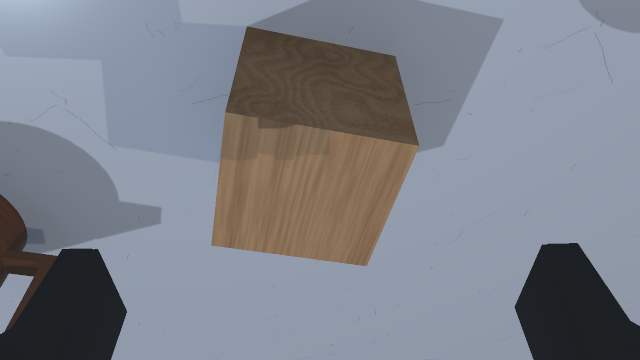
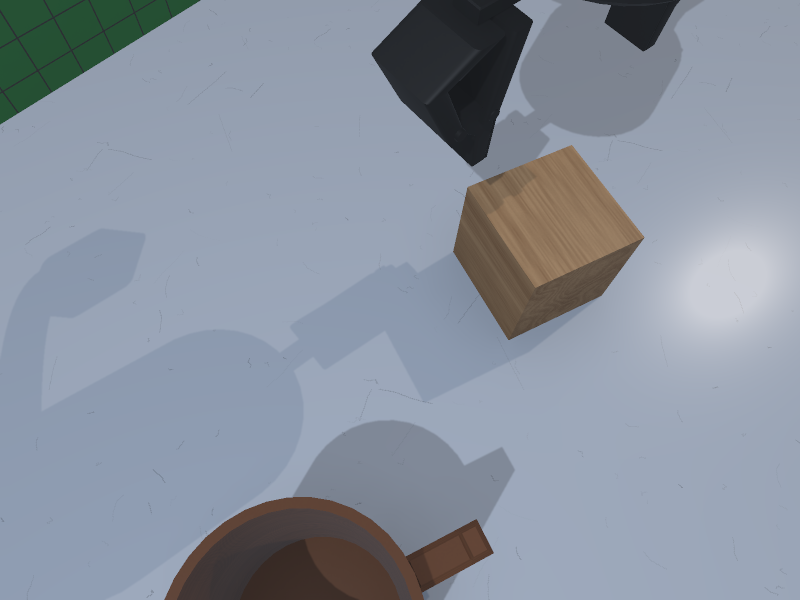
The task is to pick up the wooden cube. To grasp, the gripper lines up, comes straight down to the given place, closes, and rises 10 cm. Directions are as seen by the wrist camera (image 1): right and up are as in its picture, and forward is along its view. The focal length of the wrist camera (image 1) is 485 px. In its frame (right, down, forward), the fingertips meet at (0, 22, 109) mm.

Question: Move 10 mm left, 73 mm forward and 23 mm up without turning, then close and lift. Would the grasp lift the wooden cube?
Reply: Yes
